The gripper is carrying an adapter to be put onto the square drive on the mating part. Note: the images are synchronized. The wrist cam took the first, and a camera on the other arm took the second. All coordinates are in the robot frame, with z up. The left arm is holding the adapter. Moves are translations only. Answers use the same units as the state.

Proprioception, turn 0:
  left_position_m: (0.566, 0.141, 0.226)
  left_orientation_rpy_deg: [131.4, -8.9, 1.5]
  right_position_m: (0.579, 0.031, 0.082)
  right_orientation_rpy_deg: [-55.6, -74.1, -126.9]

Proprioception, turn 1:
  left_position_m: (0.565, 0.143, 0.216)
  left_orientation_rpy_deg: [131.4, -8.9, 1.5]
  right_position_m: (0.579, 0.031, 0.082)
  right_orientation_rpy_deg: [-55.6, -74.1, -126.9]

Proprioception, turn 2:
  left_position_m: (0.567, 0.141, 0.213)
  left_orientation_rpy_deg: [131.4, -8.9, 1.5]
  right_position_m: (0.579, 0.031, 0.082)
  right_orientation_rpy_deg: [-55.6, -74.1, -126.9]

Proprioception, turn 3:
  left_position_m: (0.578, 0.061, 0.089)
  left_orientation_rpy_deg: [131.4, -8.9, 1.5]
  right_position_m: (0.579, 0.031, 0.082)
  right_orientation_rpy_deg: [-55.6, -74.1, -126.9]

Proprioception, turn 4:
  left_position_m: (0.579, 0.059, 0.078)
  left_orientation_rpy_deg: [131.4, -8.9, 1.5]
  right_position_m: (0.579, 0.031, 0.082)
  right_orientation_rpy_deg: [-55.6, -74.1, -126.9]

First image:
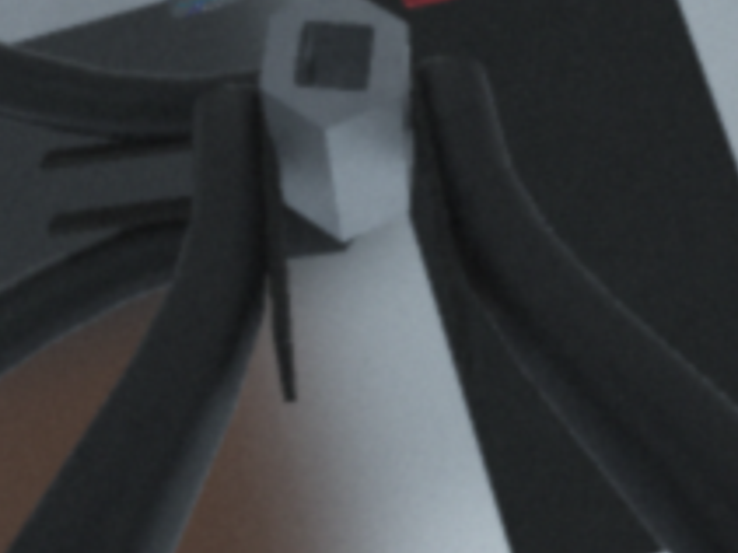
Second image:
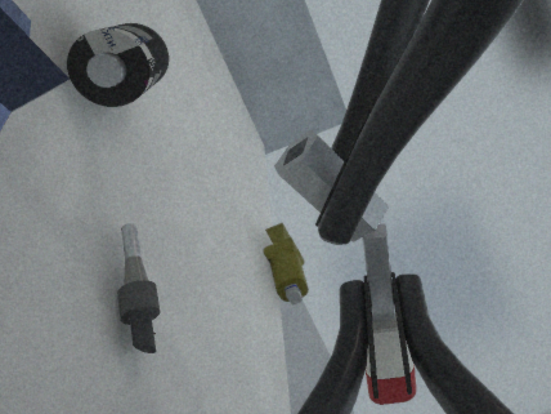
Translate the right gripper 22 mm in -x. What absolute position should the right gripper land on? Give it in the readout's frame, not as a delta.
(0.557, 0.031, 0.082)
